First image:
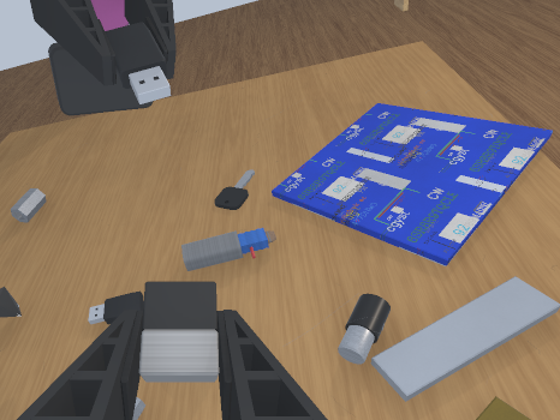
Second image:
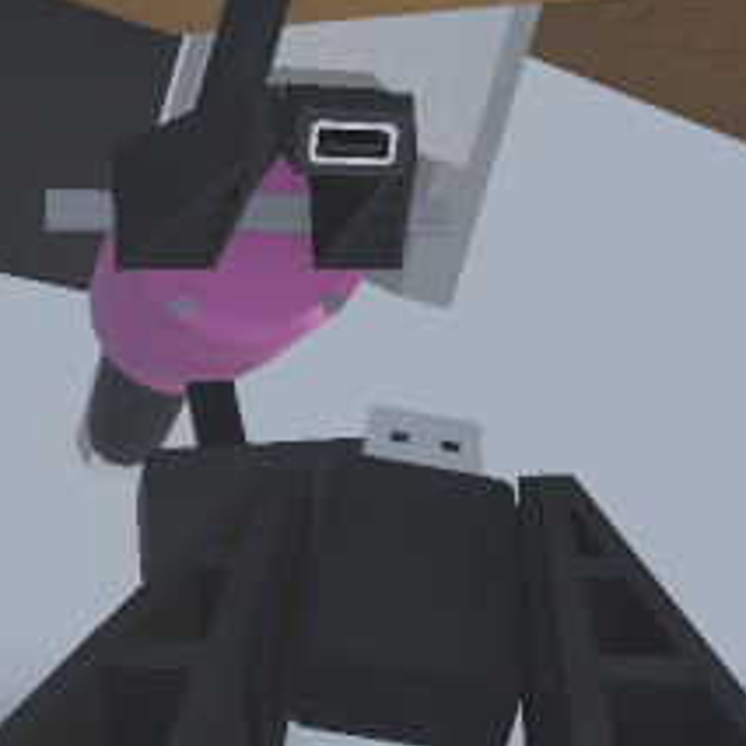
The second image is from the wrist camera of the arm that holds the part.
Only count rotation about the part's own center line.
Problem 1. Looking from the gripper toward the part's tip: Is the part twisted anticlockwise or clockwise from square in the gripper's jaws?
Clockwise

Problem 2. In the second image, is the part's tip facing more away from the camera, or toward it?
Away
